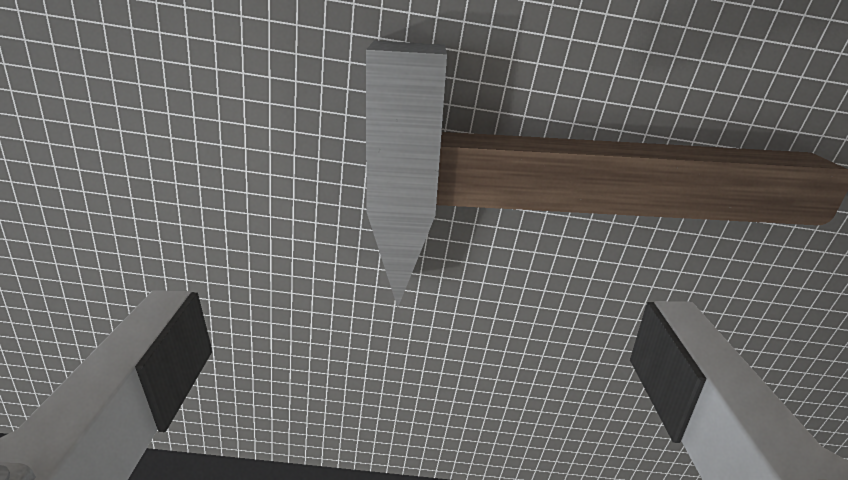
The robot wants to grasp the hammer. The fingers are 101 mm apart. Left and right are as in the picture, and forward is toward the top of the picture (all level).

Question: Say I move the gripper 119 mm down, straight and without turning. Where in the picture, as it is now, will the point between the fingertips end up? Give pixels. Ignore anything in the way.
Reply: [425, 158]

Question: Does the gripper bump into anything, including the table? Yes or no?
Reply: Yes

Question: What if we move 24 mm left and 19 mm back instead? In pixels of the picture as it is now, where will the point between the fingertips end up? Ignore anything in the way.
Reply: [327, 386]

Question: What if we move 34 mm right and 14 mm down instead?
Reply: [554, 294]
